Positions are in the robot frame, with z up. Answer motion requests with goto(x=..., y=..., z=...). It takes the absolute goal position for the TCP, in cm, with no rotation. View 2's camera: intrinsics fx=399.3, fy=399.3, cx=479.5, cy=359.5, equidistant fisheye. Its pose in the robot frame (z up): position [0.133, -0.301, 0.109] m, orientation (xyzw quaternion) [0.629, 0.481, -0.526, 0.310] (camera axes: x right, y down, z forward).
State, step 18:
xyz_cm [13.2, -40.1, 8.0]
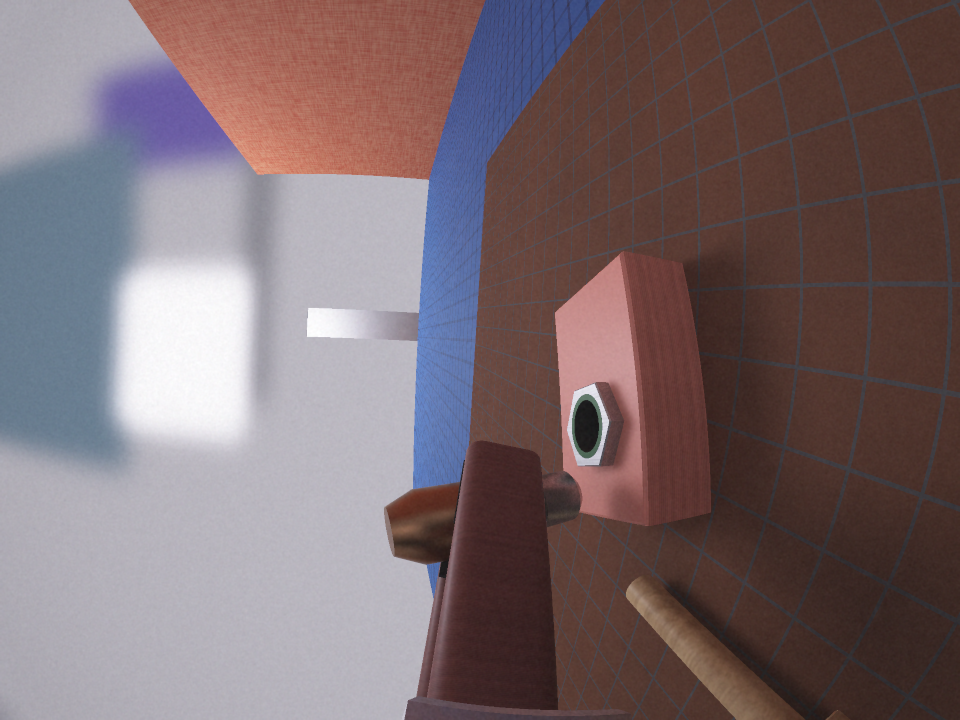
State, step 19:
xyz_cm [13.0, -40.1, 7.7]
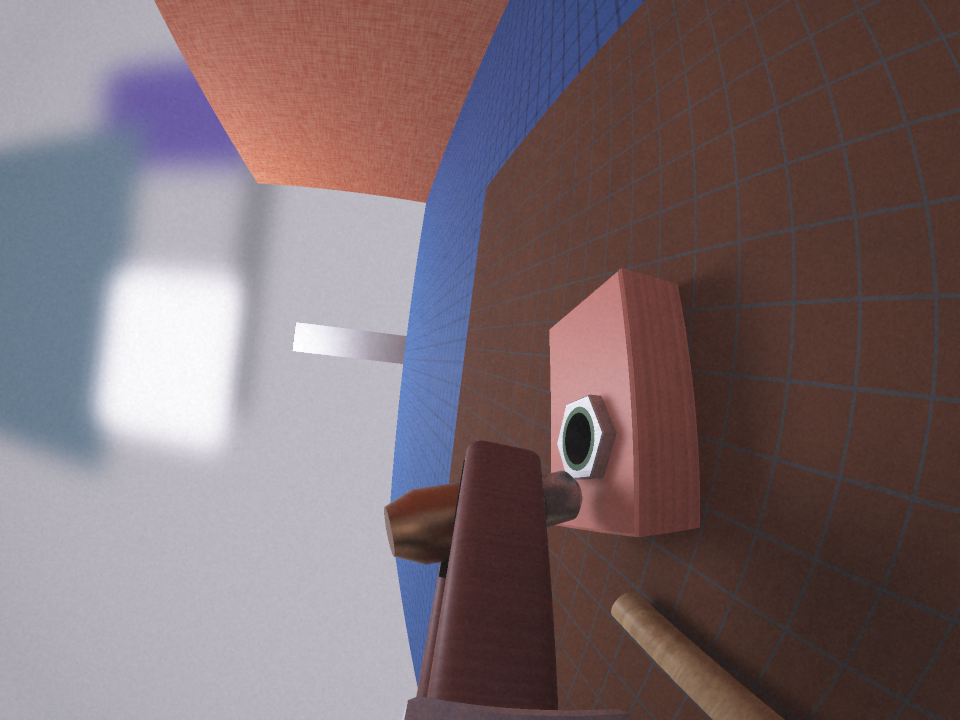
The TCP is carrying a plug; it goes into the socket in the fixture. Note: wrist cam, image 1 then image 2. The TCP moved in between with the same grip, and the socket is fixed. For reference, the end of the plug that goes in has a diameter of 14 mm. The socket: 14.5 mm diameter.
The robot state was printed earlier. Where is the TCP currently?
[13.0, -40.1, 7.7]

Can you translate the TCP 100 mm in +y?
goto(x=13.0, y=-30.1, z=7.7)
